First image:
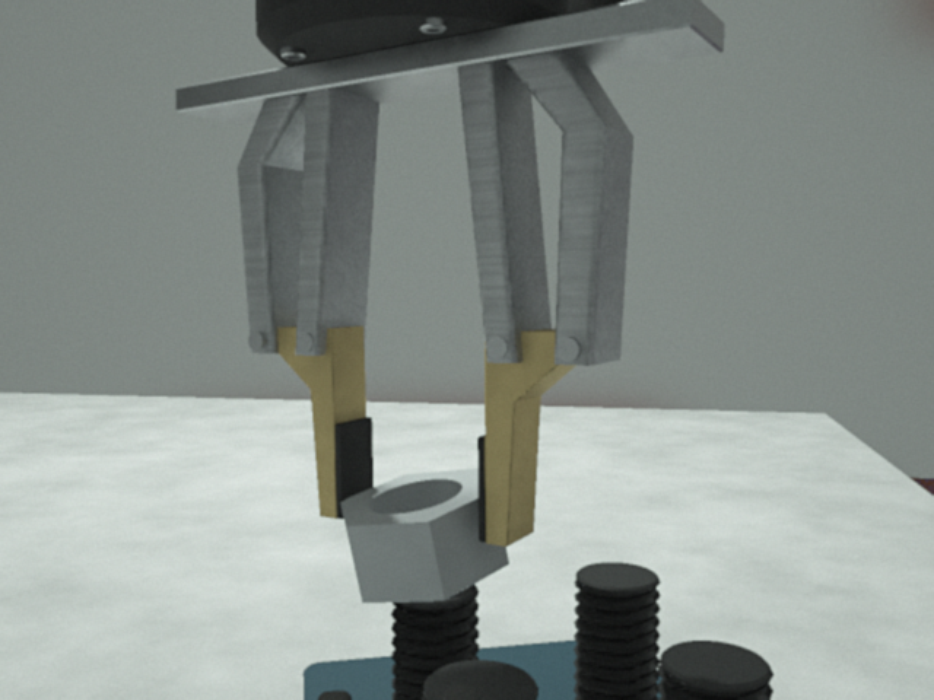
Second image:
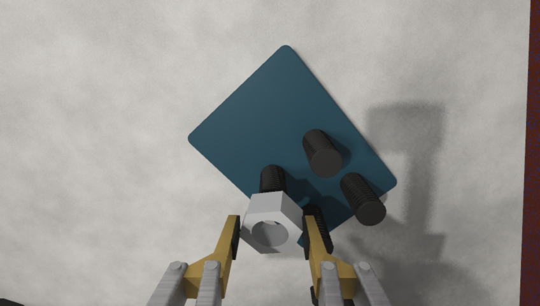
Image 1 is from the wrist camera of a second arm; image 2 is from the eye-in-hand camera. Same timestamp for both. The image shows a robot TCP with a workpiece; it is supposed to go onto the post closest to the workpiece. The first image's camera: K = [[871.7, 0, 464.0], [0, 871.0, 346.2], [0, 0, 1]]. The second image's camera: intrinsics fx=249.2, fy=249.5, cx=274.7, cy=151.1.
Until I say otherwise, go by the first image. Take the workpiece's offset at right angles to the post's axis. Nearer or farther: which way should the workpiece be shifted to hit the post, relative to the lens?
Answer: Farther
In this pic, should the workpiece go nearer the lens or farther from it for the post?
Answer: Farther
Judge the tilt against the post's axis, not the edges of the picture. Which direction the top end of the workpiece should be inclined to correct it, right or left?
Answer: It should be inclined to the right.
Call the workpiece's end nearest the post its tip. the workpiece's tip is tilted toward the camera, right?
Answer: no
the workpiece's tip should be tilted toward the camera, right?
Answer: yes
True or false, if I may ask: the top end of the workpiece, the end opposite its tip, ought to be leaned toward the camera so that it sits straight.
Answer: False
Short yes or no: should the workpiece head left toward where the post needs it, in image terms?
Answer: No
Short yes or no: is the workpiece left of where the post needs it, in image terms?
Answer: Yes
